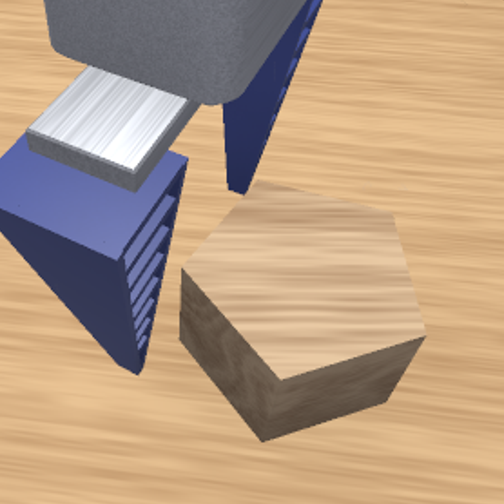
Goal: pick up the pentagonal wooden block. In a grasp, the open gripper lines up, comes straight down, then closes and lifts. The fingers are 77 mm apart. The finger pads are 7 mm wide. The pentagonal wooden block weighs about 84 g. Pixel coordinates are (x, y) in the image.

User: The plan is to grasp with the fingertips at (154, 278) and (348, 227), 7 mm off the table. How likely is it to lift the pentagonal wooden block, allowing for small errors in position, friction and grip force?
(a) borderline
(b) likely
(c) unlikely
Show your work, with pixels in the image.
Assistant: Way in: clear.
The fingers overlap it by 37 mm from their tips.
They meet a corner or a slope.
That's too steep for friction to hold.
Answer: c
